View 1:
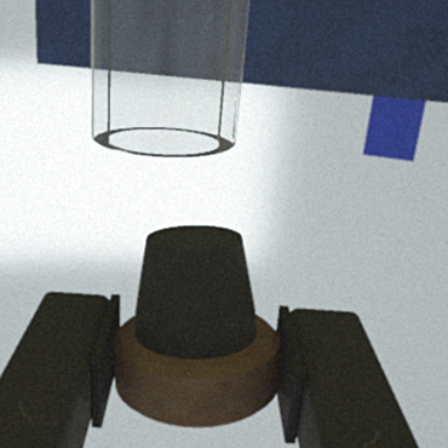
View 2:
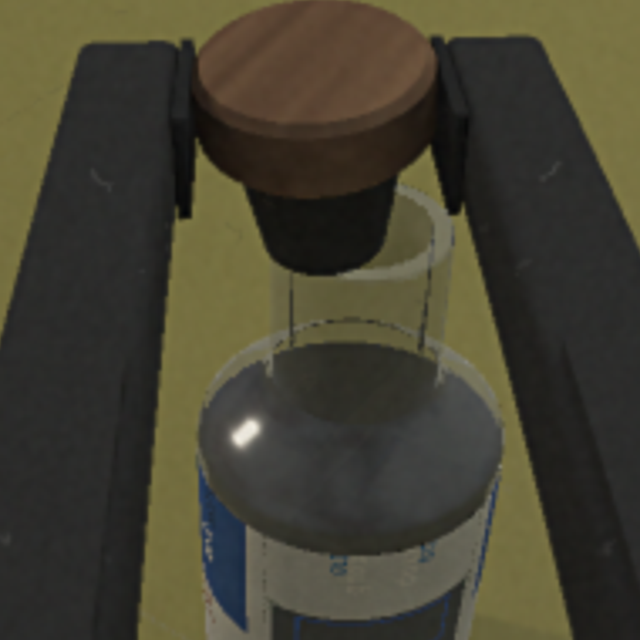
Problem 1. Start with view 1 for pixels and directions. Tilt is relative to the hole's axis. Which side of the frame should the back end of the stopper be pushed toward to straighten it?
Left
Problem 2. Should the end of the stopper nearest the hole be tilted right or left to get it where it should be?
right
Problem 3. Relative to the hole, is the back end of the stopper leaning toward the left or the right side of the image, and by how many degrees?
Toward the right side, 4.6 degrees
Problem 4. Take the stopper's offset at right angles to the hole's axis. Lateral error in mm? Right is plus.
5.4 mm
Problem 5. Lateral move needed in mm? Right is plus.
-5.4 mm
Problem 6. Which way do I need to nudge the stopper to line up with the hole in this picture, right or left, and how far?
Left, 5.4 mm
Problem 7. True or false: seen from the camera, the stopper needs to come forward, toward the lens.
False
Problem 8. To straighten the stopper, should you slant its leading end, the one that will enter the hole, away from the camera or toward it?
toward
